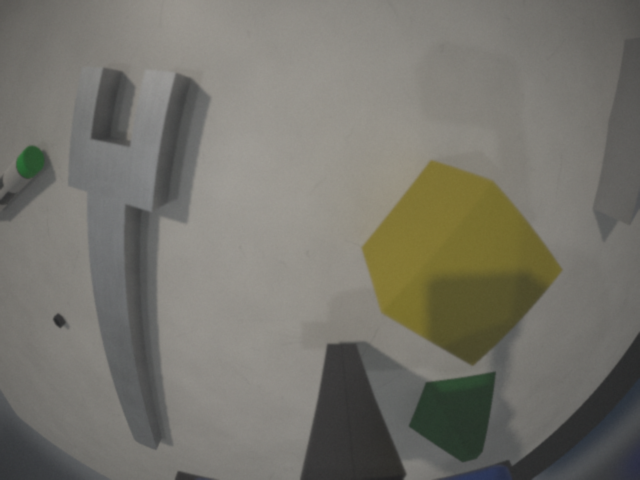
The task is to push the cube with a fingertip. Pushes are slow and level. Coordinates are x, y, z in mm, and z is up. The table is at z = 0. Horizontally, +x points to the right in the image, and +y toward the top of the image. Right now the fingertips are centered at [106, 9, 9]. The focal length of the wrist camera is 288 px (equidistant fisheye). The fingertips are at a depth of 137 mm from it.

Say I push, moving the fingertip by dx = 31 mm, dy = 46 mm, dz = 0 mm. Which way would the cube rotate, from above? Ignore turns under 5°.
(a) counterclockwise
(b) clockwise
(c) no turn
c

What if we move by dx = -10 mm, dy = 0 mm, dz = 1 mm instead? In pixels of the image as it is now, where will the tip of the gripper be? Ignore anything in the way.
[321, 356]

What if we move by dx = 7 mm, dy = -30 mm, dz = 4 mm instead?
[350, 395]

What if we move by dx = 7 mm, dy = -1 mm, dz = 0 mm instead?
[355, 355]

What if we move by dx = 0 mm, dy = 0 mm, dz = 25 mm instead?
[343, 392]
